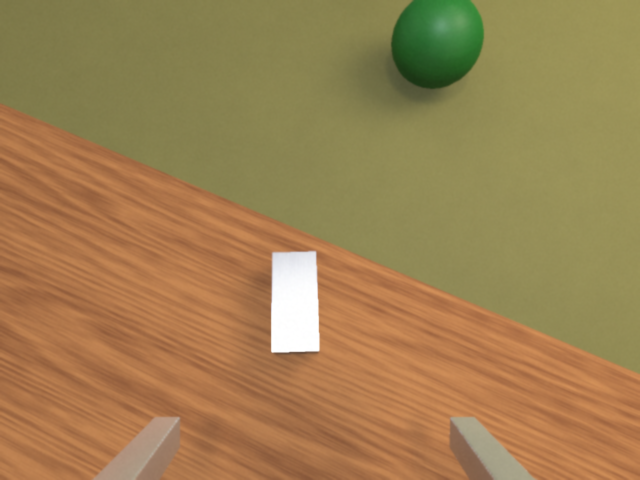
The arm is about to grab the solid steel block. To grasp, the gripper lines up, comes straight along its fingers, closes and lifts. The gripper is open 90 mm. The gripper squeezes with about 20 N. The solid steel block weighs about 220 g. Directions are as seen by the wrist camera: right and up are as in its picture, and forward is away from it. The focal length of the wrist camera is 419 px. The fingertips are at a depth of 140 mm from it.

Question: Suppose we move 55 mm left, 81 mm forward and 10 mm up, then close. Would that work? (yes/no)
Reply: no

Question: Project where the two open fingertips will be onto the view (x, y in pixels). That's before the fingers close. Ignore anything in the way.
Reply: [125, 343] and [297, 343]

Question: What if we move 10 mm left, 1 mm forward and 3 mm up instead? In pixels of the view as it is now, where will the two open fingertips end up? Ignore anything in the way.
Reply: [152, 420] and [420, 421]

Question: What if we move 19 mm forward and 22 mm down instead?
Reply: [196, 468] and [434, 468]

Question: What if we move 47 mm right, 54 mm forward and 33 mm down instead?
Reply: [319, 449] and [513, 449]

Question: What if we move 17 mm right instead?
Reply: [232, 432] and [501, 433]
